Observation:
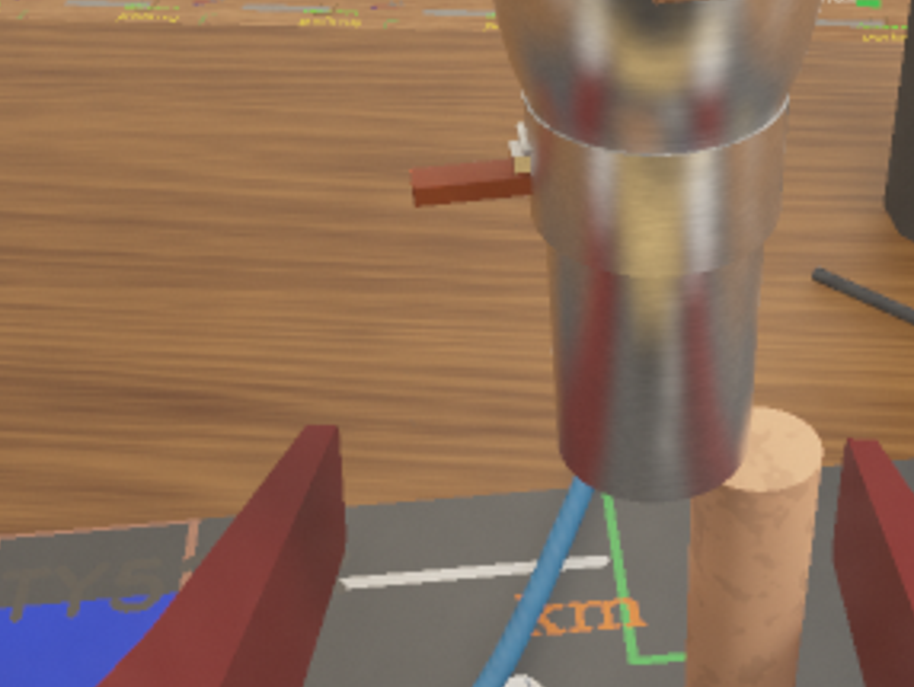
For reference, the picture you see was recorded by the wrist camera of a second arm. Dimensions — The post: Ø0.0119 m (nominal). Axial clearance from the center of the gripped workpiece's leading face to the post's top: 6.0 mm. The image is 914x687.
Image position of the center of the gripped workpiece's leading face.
[653, 438]
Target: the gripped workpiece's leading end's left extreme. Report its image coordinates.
[557, 434]
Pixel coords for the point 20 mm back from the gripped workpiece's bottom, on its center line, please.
[654, 242]
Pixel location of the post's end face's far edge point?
[757, 407]
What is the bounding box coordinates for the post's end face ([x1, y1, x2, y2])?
[693, 407, 822, 491]
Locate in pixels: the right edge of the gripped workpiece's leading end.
[749, 441]
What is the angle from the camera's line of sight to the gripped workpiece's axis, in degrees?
48.1
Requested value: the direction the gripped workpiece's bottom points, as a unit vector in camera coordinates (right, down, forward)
[0.01, 0.70, 0.72]
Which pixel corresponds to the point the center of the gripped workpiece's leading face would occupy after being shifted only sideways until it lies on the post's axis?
[761, 396]
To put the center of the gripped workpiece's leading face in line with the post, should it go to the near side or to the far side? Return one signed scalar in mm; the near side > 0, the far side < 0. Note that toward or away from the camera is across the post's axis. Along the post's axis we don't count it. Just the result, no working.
-6.2
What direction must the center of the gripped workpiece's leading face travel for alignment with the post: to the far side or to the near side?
Far side
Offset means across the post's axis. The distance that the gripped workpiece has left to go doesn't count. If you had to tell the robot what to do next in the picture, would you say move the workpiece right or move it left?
I'd say move it right.
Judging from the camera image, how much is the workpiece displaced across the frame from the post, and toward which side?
9.3 mm toward the left
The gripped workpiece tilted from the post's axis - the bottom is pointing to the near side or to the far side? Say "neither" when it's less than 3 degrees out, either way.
neither
